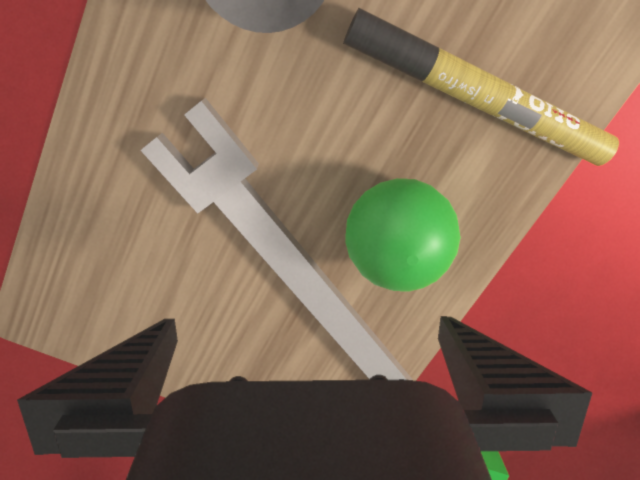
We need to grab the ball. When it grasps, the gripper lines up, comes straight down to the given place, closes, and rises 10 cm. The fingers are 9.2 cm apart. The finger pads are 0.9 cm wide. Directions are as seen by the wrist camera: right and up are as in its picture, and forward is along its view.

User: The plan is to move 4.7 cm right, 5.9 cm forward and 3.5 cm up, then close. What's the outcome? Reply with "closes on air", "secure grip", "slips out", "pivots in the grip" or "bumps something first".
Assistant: secure grip
